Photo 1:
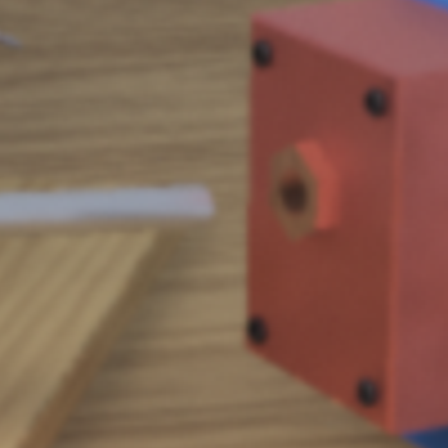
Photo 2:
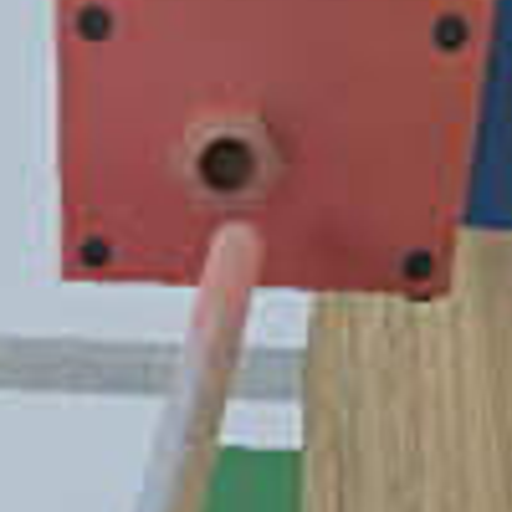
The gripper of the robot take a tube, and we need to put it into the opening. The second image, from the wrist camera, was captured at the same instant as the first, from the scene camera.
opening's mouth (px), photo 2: (226, 165)
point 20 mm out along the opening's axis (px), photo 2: (223, 223)
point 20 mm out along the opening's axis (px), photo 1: (184, 210)
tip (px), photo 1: (201, 207)
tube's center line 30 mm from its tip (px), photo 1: (31, 214)
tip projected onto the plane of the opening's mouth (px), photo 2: (239, 206)
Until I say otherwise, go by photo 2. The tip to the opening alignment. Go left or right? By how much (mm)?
left, 2 mm
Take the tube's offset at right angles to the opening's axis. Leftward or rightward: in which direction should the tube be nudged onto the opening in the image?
Leftward
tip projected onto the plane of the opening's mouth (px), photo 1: (273, 195)
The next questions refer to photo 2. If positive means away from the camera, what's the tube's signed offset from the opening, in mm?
+6 mm
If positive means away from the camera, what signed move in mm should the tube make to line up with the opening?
-6 mm
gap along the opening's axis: 13 mm
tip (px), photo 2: (238, 245)
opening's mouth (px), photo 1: (293, 192)
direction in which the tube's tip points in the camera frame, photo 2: [0.19, -0.64, 0.74]
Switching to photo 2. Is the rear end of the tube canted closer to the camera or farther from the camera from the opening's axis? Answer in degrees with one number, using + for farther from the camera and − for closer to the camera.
2
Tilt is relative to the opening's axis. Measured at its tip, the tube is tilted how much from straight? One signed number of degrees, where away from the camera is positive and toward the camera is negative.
-2°
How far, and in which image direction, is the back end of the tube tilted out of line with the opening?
6° to the left
